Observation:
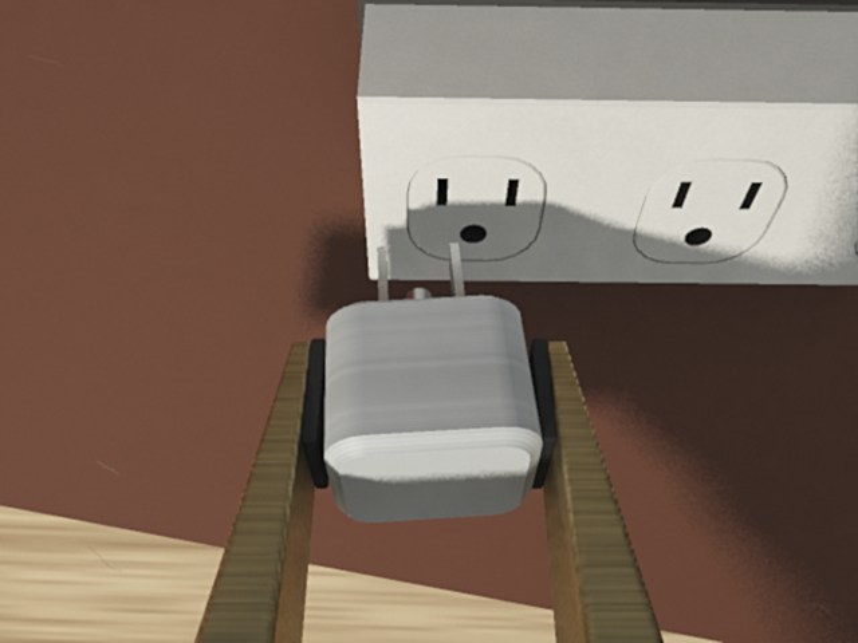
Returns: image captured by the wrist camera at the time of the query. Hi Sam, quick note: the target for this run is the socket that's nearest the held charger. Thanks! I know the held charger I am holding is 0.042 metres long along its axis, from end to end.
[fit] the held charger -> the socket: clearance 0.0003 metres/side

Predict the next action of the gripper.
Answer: Swing the held charger's rear end 4 degrees left, pivoting on its tip. Shift the held charger 10.8 mm right and 3.9 mm to the near side. Then guide it straight in.
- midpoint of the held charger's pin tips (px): [418, 274]
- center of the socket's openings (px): [475, 212]
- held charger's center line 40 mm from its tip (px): [433, 474]
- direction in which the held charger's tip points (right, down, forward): [-0.07, -0.80, 0.60]
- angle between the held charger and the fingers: 4 degrees
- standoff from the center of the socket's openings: 11.5 mm
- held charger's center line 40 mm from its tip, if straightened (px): [415, 475]
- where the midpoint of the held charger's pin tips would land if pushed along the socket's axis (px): [418, 228]
